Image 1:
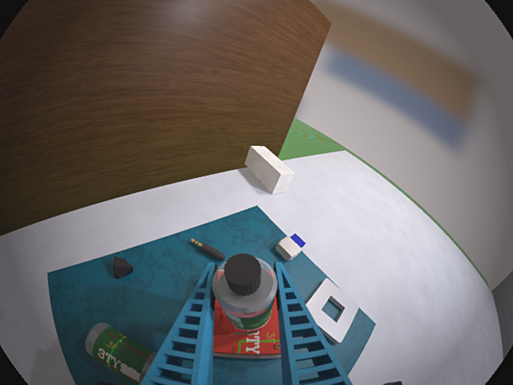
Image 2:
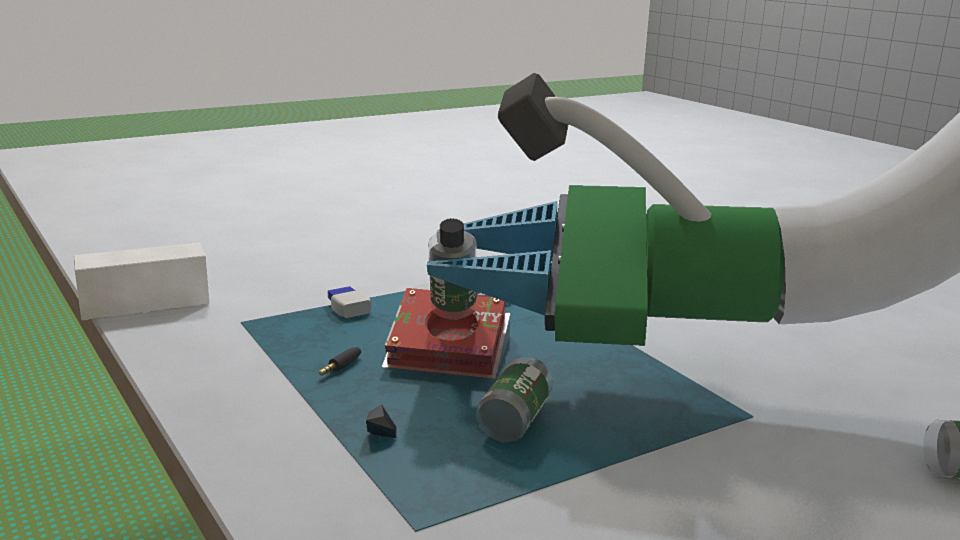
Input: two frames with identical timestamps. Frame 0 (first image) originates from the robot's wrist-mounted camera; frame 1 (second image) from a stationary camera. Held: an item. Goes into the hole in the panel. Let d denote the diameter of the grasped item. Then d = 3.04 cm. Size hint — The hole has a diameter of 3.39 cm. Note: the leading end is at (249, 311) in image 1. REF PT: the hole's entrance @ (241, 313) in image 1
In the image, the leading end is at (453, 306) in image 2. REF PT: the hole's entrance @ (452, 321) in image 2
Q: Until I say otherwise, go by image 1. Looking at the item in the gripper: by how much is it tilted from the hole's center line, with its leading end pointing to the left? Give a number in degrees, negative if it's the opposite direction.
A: -1

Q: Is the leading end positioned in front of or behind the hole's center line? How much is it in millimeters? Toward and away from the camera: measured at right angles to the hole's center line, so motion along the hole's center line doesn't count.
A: In front, 1.3 mm
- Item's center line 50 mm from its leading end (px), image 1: (244, 284)
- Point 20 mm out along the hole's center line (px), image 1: (239, 306)
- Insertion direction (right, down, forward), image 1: [-0.01, 0.80, 0.60]
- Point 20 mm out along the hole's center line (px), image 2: (451, 298)
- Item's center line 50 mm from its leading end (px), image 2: (452, 246)
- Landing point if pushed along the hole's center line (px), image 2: (454, 316)
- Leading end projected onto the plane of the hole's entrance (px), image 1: (249, 314)
